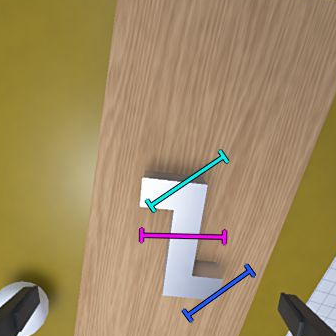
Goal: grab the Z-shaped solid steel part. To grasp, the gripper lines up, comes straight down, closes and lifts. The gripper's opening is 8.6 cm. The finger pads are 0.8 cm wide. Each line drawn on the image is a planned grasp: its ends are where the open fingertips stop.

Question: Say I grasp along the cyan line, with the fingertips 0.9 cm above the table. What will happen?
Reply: It swings in the fingers, since they grip too far from its center of mass.
